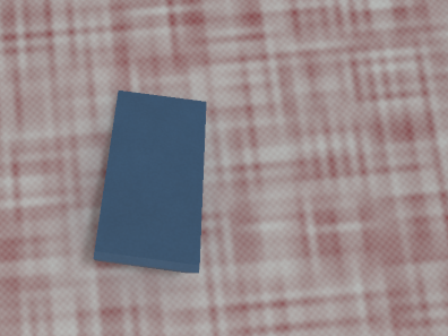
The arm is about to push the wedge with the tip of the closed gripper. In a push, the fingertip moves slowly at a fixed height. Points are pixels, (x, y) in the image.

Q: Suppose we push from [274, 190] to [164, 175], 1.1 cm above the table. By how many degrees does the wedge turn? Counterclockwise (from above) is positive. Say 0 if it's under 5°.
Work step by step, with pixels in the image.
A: In the image, it goes mostly left.
The center of mass is at [150, 200].
The push's line passes above the center of mass.
Pushing left, above the center of mass, turns it counterclockwise.
Answer: 41
